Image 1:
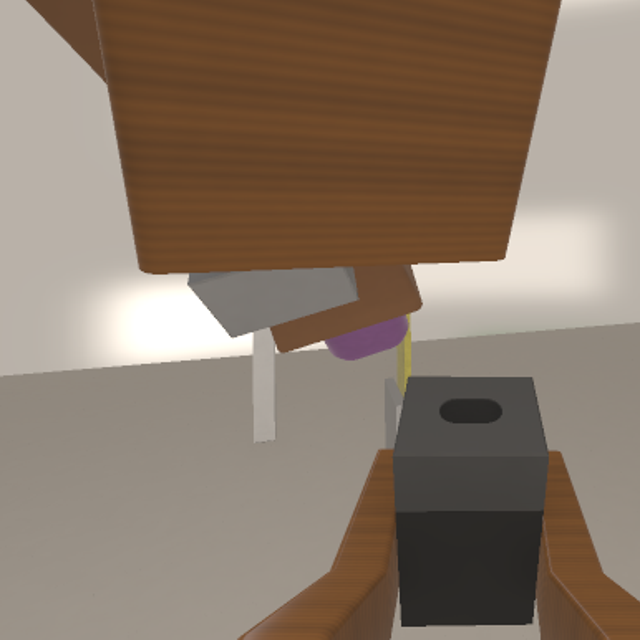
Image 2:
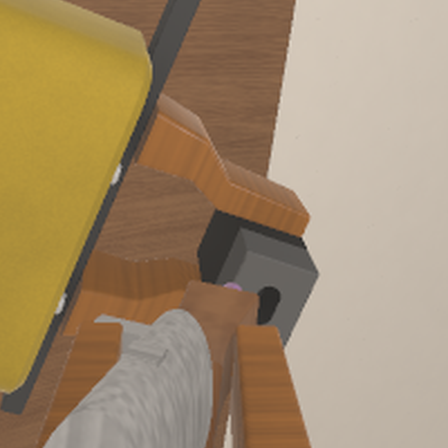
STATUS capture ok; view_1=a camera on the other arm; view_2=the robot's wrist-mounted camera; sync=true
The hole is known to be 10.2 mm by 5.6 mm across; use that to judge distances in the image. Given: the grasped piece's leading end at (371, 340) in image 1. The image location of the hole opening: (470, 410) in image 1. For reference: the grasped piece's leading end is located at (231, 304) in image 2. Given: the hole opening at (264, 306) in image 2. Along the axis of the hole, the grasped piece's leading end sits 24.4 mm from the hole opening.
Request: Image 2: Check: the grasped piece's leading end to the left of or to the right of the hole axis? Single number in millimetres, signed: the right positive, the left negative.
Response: -6.6

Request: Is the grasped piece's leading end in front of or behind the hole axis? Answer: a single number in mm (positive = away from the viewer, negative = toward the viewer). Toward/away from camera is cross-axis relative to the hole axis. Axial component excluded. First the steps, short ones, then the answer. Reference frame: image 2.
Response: Image 2: tip at (231, 304), hole at (264, 306)
Image 1: tip at (371, 340), hole at (470, 410)
Let g be the gap along the axis, d the offset away from image 2's camera, and s the offset to the right in image 2
s ≈ -6.6 mm
In image 2 it looks -1.9 mm out along the axis: 0.58 g + 0.81 d + 0.03 s = -1.9
In image 1 it looks -11.4 mm across the axis (right is positive): 0.79 d - 0.61 s = -11.4
Solving: g = 24.3 mm, d = -19.5 mm
Answer: -19.5

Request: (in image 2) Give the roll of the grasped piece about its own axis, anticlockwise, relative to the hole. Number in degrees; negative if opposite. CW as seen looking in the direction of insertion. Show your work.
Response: Across its tip, its midline runs from (221, 302) to (241, 307)
Matched to the hole, that would run from (222, 300) to (240, 309)
So it's rolled about 16° anticlockwise
Answer: +16

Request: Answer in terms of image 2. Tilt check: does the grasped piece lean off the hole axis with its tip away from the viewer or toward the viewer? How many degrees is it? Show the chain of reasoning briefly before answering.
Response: Tip at (231, 304)
30 mm back along its center line: (188, 373)
If it were straight, that would be at (258, 431)
The difference has a component of 60.6 px toward the viewer
At about 6.0 px/mm, that's 60.6 / 6.0 = 10.1 mm
Its rear end leans asin(10.1 / 30) = 20° that way, so its tip points away from the viewer
Answer: Away, 20 degrees

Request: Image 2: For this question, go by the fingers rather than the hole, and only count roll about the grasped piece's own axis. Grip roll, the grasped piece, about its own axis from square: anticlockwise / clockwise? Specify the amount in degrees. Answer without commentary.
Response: Clockwise, 5 degrees

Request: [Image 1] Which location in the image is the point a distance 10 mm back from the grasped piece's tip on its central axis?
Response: (346, 283)

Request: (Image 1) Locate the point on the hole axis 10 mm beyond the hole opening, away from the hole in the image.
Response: (472, 359)

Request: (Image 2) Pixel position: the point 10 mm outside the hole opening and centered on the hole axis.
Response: (272, 333)

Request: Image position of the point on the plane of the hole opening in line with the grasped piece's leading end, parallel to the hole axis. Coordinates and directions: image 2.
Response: (217, 240)

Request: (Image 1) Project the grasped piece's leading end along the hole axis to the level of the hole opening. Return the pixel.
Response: (381, 500)
